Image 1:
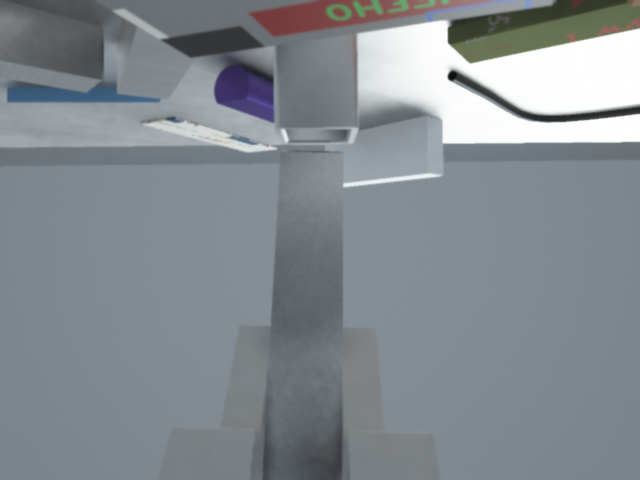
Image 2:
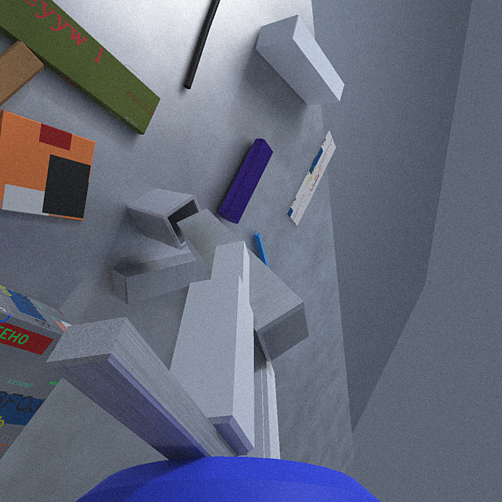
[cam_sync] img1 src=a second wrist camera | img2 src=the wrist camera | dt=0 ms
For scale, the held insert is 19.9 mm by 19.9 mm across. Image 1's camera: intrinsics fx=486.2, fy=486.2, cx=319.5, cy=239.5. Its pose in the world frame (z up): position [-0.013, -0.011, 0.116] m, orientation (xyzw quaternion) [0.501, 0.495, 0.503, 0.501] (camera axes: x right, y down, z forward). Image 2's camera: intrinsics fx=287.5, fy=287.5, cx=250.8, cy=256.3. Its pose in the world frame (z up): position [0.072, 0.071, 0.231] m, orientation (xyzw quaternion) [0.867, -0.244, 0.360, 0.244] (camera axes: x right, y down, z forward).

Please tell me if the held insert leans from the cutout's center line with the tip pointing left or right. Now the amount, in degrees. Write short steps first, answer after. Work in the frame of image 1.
Tip at x=312, y=164
50 mm back along its center line: x=308, y=310
If it were straight, that would be at x=313, y=312
The difference has a component of 5.1 px left
At about 3.13 px/mm, that's 5.1 / 3.13 = 1.6 mm
Its back end leans asin(1.6 / 50) = 2° that way, so its tip points right
Answer: right, 2°
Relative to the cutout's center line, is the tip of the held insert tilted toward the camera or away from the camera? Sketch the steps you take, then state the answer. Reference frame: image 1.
If it were straight, the held insert would be seen about 82° from end-on
It's seen about 60° from end-on
Its back end leans 82 - 60 = 22° toward the camera, so its tip points away from the camera
Answer: away
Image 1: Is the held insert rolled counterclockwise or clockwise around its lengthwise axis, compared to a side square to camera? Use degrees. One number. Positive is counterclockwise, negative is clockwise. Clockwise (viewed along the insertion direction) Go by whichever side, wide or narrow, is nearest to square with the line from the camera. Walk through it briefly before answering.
Across its tip, its midline runs from x=286, y=164 to x=338, y=165
Square to the camera, that would run from x=286, y=163 to x=338, y=165
So it's rolled about 2° counterclockwise
Answer: 2
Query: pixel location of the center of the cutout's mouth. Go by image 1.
x=316, y=136
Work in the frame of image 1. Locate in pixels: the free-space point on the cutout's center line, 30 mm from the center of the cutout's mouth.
x=317, y=225
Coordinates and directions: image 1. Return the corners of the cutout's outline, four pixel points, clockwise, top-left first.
x=284, y=130, x=348, y=129, x=345, y=142, x=288, y=142
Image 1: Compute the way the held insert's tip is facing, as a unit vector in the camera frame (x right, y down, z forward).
[0.02, -0.93, 0.36]
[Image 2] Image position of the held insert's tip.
x=196, y=228
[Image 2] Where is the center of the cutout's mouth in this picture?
x=187, y=222
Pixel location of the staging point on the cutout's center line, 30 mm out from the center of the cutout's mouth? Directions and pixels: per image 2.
x=219, y=232
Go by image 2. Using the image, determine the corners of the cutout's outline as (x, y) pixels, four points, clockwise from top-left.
x=168, y=217, x=193, y=200, x=204, y=227, x=181, y=244
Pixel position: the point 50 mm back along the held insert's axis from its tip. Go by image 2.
x=230, y=268
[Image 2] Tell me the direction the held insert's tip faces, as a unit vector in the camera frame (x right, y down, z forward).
[-0.47, -0.47, 0.75]
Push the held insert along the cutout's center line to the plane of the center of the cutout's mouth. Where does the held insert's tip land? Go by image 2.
x=187, y=225
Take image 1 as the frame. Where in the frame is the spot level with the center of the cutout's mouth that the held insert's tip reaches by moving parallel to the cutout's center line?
x=312, y=136
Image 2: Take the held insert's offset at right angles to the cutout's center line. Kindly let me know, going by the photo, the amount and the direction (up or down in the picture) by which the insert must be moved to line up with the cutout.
Up, 1.5 mm
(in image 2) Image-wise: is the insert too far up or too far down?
Too far down
